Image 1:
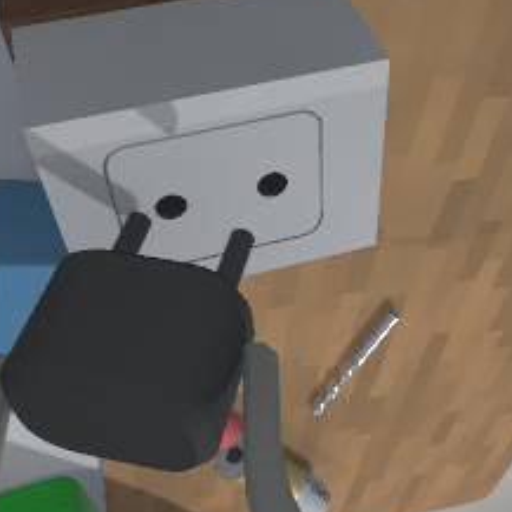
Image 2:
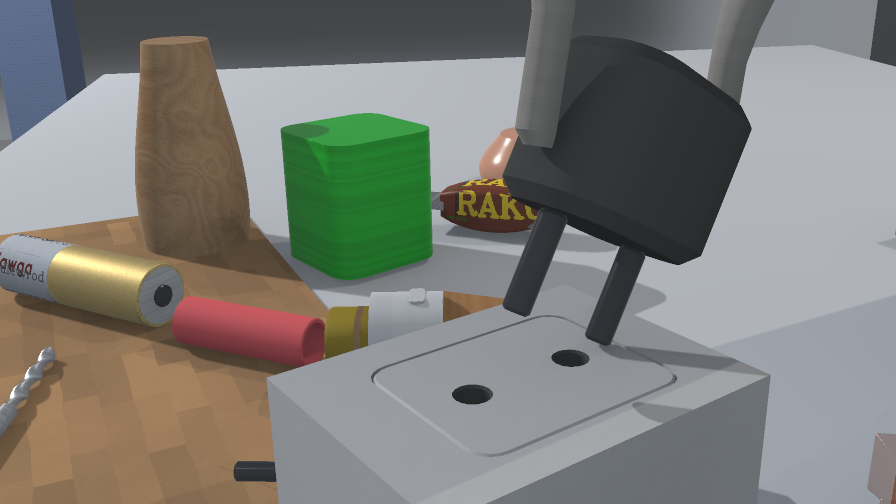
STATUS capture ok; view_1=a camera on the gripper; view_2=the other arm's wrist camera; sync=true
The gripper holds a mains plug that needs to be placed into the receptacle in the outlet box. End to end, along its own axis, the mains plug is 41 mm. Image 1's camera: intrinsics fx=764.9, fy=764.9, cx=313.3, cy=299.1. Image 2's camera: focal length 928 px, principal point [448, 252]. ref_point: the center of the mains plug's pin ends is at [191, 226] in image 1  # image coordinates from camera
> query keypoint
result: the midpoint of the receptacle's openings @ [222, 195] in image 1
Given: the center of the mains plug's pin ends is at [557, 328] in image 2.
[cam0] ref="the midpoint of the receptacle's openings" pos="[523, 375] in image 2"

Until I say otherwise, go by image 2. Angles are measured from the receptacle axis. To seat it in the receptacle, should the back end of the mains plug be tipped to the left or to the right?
left
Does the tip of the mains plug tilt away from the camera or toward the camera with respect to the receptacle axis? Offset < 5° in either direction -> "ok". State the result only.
toward
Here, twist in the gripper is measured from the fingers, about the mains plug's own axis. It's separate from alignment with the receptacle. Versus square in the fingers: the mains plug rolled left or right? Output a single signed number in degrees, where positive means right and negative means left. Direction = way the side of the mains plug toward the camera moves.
-2
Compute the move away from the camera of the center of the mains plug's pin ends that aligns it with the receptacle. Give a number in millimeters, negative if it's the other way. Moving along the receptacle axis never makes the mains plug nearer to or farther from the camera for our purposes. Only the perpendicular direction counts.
-4.8
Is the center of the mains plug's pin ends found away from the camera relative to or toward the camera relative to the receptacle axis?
away
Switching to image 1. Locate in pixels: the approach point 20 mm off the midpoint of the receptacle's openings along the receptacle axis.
[249, 273]
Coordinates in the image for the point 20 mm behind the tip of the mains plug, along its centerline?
[153, 315]
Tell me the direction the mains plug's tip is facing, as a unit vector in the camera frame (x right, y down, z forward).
[0.22, -0.77, 0.59]
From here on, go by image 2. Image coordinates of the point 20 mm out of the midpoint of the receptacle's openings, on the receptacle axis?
[524, 250]
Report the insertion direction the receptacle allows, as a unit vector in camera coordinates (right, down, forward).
[0.02, 0.94, 0.34]
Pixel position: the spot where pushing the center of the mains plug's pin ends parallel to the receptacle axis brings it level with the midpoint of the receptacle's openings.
[556, 361]
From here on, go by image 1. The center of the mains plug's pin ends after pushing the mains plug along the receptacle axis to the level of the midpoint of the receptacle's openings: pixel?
[185, 205]
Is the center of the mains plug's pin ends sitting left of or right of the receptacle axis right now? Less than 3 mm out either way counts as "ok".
left
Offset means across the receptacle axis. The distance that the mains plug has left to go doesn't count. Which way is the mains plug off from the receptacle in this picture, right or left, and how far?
Left, 6.9 mm
